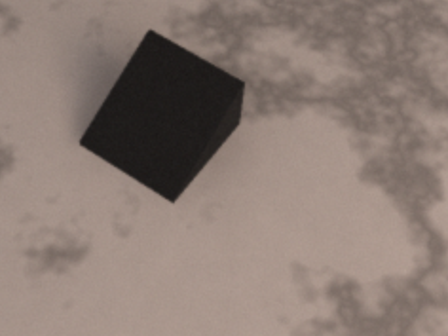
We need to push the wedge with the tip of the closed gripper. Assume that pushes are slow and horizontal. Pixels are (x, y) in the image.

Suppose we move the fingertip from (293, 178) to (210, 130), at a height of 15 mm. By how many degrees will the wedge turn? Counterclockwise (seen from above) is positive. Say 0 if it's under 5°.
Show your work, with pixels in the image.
In the image, it goes mostly left.
The center of mass is at (170, 109).
The push's line passes through the center of mass.
Pushing left, through the center of mass, slides it with almost no turn.
Answer: 0
